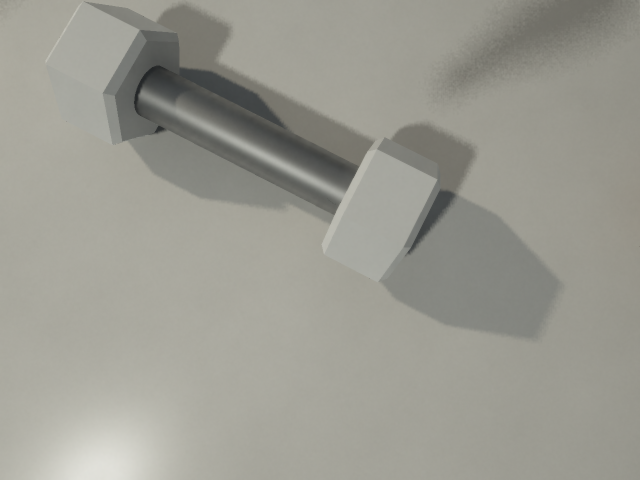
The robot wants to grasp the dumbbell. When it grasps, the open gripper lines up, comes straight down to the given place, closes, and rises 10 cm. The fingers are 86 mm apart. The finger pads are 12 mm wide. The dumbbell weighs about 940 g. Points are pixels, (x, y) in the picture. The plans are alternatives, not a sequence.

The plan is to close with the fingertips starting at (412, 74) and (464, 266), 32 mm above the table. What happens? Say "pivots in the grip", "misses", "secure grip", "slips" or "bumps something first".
slips

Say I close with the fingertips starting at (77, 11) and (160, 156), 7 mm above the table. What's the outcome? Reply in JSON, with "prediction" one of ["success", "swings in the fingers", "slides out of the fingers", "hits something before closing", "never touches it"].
{"prediction": "swings in the fingers"}

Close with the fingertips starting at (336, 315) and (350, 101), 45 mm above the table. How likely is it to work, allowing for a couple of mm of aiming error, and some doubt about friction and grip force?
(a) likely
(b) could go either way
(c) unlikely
c
